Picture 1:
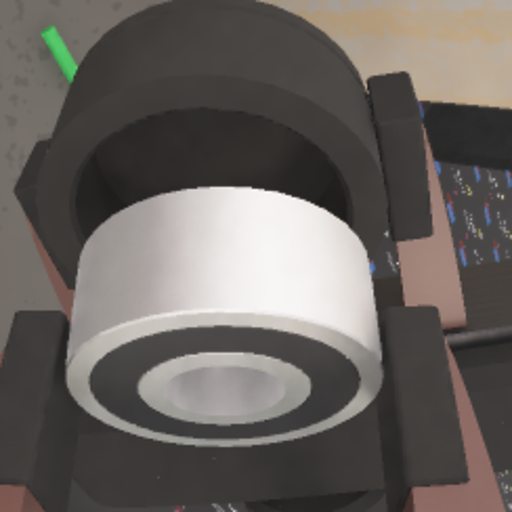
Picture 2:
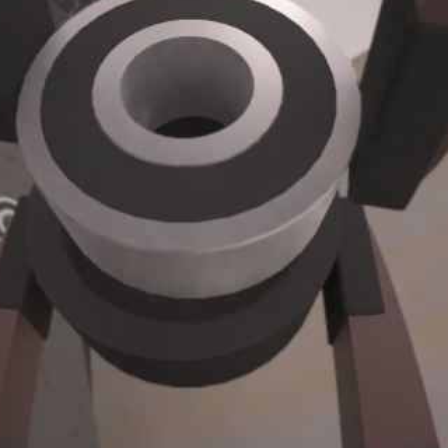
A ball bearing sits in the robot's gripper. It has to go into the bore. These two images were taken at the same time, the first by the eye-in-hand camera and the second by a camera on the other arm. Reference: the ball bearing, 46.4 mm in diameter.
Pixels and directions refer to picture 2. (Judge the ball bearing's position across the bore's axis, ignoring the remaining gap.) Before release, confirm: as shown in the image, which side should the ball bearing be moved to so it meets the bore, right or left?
Left
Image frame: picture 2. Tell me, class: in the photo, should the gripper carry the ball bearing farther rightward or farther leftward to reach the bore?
It should carry it farther leftward.
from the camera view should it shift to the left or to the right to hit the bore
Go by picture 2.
to the left
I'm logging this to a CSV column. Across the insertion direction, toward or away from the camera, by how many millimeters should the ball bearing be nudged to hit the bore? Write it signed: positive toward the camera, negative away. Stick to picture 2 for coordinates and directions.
-1
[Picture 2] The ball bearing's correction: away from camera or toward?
Away from the camera.
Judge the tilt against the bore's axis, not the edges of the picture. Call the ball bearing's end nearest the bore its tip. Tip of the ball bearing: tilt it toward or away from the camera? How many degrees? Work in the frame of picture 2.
Toward, 7°
